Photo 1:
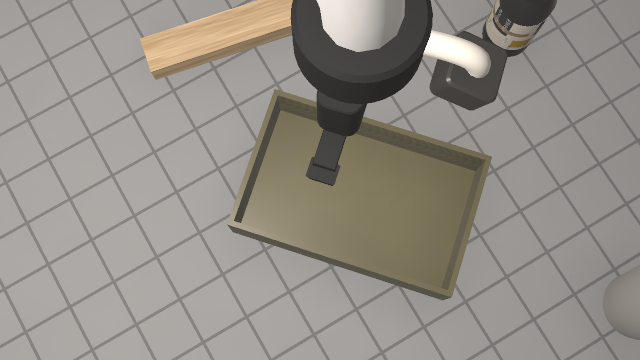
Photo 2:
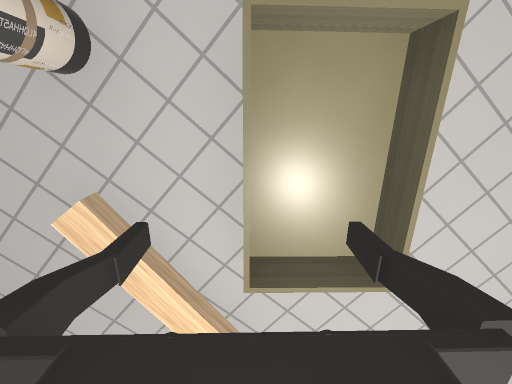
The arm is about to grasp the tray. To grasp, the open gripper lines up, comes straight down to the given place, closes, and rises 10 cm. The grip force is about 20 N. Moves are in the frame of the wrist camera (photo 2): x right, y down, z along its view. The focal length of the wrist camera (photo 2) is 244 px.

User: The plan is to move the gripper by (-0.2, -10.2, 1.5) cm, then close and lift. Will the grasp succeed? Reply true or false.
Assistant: true

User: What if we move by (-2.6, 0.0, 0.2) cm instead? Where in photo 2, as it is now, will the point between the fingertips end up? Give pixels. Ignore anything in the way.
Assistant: (198, 232)

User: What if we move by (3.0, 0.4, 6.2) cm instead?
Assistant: (291, 224)

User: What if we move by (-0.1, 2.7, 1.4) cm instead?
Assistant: (247, 276)

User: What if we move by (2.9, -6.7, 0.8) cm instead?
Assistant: (303, 105)

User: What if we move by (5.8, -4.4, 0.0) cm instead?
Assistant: (365, 146)

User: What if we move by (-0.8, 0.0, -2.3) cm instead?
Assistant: (228, 242)

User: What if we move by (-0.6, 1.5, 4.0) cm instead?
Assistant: (242, 245)

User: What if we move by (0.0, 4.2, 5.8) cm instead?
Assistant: (251, 277)
